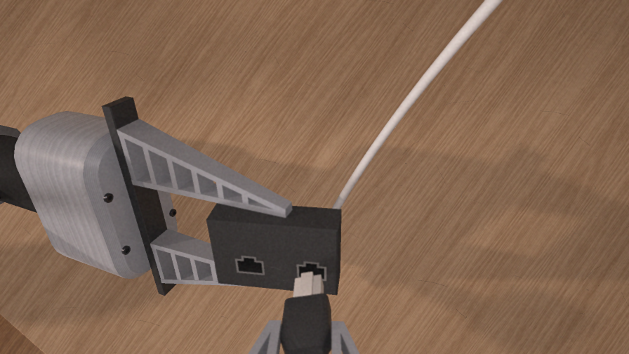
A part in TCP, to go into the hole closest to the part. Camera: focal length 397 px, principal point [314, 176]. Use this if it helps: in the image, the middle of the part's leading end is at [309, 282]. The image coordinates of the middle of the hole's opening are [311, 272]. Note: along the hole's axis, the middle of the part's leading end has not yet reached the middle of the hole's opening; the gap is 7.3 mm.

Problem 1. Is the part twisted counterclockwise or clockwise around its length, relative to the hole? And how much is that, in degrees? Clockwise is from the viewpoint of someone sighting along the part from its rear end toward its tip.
counterclockwise, 11°
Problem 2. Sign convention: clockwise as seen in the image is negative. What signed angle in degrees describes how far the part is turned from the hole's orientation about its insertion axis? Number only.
11
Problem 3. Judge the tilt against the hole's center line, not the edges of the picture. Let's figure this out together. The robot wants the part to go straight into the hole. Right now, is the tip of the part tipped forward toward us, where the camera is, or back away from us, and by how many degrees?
Back away from us, 8 degrees.
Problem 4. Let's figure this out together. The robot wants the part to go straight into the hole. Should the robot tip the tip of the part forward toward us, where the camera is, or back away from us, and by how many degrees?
Forward toward us, 8 degrees.
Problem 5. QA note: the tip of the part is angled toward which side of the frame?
Left
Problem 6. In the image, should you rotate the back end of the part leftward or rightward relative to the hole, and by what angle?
Leftward, 6°
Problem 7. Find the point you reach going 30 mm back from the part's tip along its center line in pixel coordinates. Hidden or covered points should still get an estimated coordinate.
[306, 333]
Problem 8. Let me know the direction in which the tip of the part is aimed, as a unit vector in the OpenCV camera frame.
[0.03, -0.40, 0.92]
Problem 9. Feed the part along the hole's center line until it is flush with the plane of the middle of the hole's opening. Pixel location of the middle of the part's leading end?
[312, 270]
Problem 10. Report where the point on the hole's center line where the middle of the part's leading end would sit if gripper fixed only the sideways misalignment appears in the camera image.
[309, 284]
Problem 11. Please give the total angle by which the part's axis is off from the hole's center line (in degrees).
10°
